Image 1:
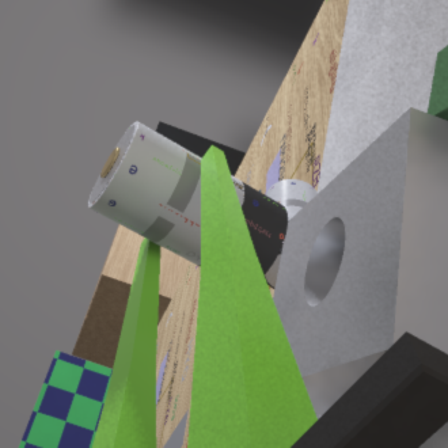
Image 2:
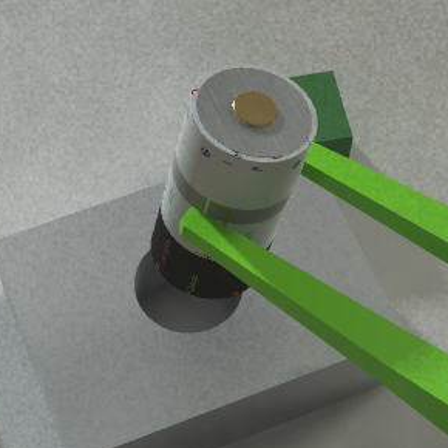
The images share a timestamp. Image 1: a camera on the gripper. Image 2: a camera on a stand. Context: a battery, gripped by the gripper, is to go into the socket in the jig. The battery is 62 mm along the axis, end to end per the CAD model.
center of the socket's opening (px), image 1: x=323, y=260
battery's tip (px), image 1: x=260, y=245
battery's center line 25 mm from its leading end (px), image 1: x=202, y=213
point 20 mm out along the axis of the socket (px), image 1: x=273, y=242
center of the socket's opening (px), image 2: x=188, y=283
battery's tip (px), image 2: x=206, y=252
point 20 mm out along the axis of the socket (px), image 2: x=188, y=252
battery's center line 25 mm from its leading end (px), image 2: x=224, y=199
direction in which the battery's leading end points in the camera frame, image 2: [-0.19, 0.56, 0.81]
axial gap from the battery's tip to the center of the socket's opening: 25.4 mm
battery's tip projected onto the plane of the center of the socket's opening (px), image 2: x=205, y=291
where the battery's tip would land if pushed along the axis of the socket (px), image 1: x=326, y=269
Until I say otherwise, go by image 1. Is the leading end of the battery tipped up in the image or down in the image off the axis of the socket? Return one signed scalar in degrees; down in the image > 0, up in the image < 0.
9
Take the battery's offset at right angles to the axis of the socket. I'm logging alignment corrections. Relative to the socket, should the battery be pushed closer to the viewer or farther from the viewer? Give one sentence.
It should be pushed farther from the viewer.
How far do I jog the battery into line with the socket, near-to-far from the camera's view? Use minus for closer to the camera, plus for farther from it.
+5.1 mm
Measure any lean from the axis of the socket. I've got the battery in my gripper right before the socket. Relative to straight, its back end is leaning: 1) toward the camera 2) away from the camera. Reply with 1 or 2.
1
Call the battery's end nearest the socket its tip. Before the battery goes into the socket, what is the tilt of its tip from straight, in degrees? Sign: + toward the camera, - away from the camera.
-10°
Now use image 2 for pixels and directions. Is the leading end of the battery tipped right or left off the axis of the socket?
left
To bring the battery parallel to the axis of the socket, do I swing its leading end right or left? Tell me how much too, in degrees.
10° right
